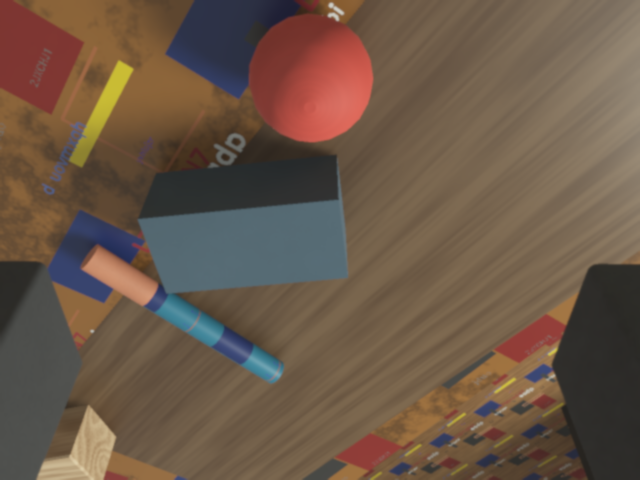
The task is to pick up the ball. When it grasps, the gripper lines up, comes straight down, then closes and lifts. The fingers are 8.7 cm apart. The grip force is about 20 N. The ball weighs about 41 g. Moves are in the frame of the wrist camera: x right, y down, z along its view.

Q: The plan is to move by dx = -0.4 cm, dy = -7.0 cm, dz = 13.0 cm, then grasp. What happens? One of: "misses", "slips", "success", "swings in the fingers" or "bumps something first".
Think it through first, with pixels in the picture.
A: Open fingertips: [198, 95] and [419, 96]
Their height above the table: 4.1 cm
Way in: clear.
The fingers overlap it by 1.0 cm from their tips.
They meet a corner or a slope.
That's too steep for friction to hold.
Answer: slips

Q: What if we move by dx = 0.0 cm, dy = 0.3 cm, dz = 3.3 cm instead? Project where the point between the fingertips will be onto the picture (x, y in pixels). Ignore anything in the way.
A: [318, 310]

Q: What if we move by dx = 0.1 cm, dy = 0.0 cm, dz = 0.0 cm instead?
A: [324, 317]
